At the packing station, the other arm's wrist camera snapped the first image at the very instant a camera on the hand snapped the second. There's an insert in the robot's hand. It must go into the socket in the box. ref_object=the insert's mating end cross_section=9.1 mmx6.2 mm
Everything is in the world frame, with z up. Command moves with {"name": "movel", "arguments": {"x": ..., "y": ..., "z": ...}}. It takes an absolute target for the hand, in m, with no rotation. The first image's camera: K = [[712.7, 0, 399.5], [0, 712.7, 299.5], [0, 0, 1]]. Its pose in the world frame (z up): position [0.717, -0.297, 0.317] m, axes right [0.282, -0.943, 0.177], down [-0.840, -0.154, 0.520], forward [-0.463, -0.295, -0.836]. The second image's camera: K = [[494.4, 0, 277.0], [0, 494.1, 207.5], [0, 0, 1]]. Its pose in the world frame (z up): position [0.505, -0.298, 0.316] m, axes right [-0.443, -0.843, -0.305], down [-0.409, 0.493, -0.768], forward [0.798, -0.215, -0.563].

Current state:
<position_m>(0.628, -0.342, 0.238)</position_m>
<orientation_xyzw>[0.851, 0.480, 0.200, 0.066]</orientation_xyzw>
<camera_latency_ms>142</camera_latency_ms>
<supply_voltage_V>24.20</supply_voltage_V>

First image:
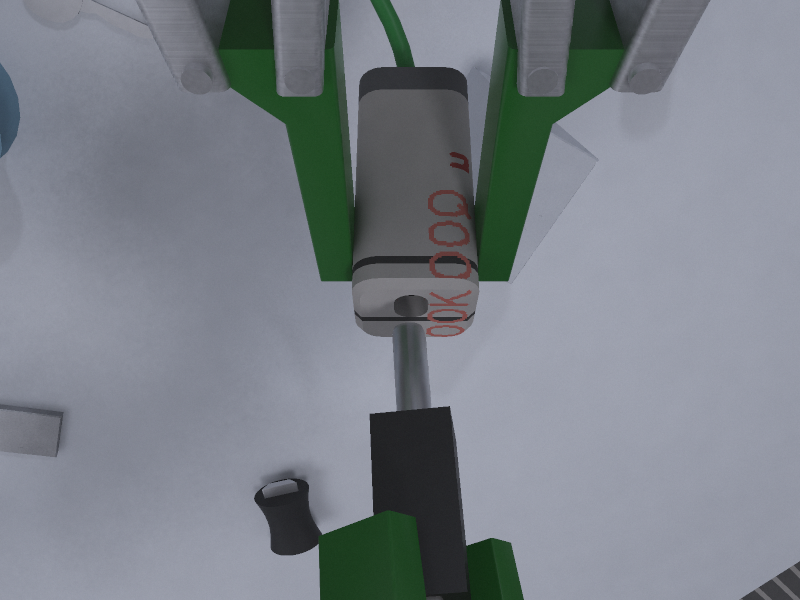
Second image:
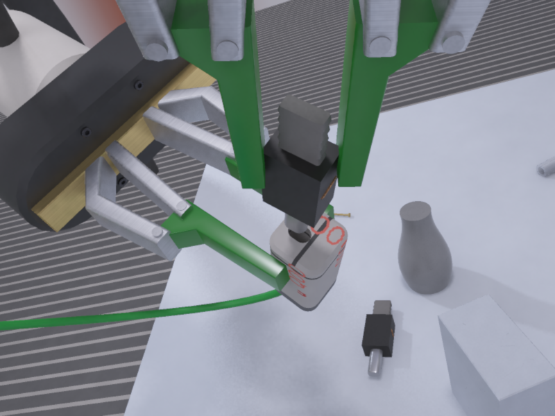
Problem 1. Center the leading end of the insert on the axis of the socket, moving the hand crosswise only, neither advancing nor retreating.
{"name": "movel", "arguments": {"x": 0.627, "y": -0.343, "z": 0.237}}

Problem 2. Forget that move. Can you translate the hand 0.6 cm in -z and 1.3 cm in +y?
{"name": "movel", "arguments": {"x": 0.628, "y": -0.329, "z": 0.232}}
